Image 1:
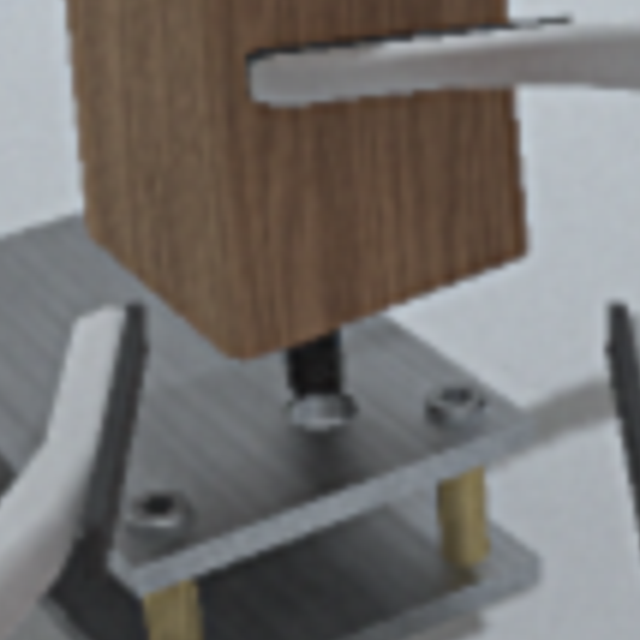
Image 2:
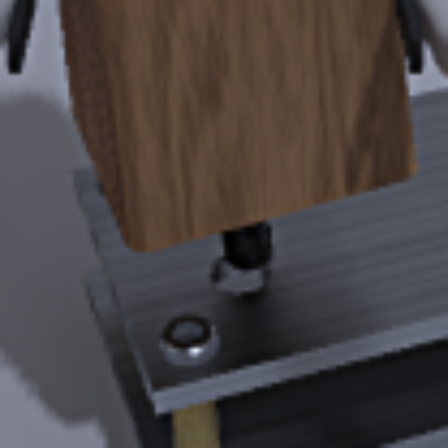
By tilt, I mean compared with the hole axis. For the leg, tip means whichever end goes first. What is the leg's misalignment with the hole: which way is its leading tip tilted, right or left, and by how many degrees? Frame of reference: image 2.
Right, 3 degrees

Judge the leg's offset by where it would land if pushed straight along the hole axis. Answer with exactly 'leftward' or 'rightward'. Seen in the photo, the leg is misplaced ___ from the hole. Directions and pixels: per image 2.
rightward

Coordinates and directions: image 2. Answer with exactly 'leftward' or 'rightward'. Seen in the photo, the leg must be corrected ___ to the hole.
leftward

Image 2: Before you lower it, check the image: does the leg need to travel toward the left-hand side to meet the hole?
Yes
